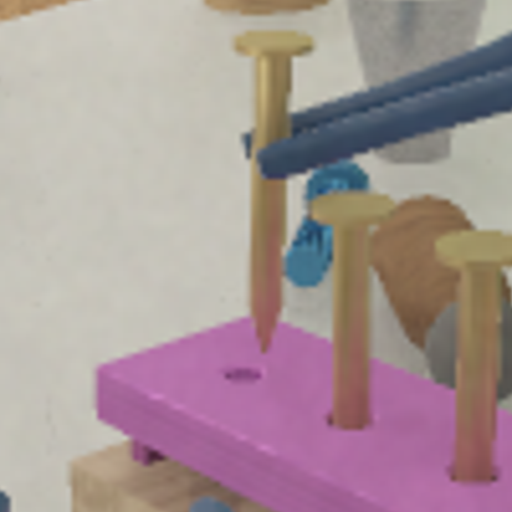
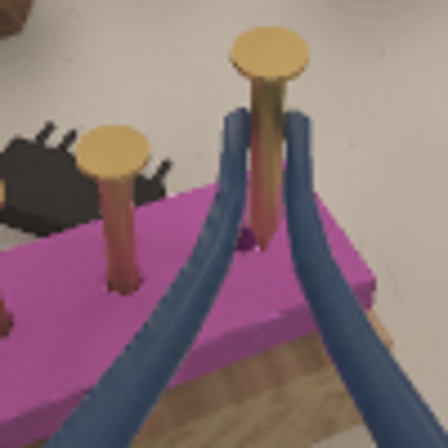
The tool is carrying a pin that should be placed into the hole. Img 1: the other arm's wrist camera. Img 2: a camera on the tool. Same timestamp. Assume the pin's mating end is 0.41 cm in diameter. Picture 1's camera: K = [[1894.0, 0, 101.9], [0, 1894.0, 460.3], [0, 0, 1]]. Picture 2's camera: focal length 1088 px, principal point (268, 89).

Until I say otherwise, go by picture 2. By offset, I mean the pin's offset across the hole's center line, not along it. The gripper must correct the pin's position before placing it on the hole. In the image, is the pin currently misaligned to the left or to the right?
To the right

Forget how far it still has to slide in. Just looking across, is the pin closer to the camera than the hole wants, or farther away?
closer

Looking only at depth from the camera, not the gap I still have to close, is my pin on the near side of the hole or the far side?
It's on the near side.

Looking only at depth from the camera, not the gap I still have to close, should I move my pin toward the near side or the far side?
Toward the far side.

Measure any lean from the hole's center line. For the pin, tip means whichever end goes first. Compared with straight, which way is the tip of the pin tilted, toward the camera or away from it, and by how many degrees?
Away from the camera, 2°

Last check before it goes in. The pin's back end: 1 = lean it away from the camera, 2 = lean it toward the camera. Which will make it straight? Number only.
1

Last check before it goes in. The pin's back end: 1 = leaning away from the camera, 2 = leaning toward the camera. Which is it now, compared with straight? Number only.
2
